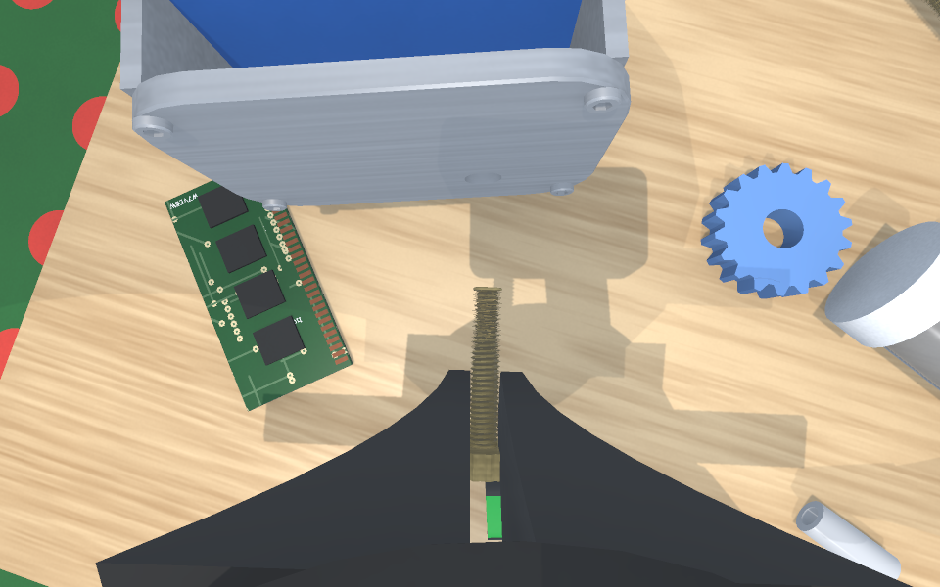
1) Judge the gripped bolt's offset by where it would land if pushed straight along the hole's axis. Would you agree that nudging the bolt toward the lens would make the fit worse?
Yes
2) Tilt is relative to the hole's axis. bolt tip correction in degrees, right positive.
-5
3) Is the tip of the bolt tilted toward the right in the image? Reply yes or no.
yes
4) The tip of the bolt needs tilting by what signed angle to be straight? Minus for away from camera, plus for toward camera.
-3°
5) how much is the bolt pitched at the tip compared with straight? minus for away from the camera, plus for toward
+3°
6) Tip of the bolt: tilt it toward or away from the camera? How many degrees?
Away, 3°
